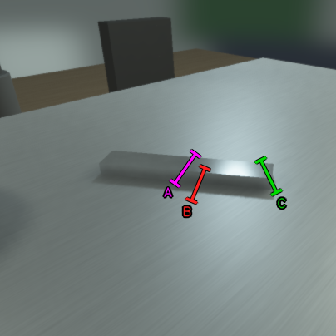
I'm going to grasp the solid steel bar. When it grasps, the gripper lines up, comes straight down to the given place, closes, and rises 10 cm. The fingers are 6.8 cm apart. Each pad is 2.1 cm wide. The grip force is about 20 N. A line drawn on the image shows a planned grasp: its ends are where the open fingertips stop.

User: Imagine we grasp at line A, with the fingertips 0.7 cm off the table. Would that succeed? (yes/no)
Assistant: yes
